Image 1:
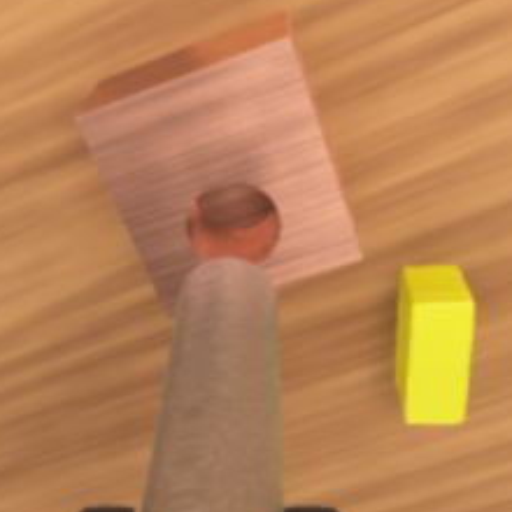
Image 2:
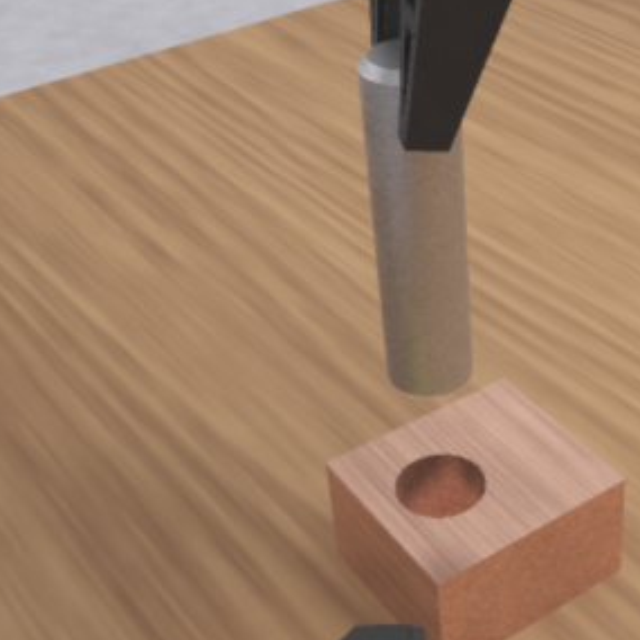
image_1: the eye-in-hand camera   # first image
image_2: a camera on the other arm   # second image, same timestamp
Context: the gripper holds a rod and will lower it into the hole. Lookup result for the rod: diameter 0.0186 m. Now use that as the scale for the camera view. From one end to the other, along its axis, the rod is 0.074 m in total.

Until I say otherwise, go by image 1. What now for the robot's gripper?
It's lined up and straight, so guide it straight in.
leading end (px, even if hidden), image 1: (228, 296)
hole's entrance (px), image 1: (233, 226)
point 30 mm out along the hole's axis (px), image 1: (229, 288)
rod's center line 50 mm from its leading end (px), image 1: (216, 466)
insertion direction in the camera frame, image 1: [0.05, -0.48, 0.87]
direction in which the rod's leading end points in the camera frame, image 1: [0.06, -0.48, 0.87]
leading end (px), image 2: (430, 376)
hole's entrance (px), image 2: (440, 485)
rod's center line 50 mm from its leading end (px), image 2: (416, 171)
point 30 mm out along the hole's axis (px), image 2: (433, 384)
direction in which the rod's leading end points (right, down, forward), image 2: [0.00, 0.81, 0.59]
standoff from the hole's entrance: 32.4 mm
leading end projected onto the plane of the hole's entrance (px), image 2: (438, 485)
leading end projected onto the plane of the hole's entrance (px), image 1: (233, 228)
